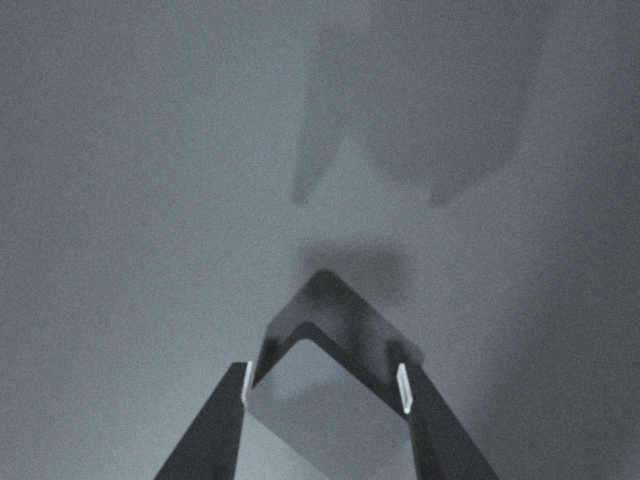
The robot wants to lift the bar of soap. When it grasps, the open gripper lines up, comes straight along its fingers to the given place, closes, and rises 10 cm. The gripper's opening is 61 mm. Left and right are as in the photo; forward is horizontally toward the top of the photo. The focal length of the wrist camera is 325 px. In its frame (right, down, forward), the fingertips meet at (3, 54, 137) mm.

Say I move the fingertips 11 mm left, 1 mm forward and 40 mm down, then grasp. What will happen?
It slips out of the fingers as they lift.

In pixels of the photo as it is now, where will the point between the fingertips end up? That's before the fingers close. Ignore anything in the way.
(305, 328)

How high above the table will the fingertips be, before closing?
13 mm

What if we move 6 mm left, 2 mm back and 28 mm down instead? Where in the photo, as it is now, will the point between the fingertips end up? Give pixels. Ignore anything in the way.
(314, 344)

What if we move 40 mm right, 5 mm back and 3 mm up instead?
(423, 384)
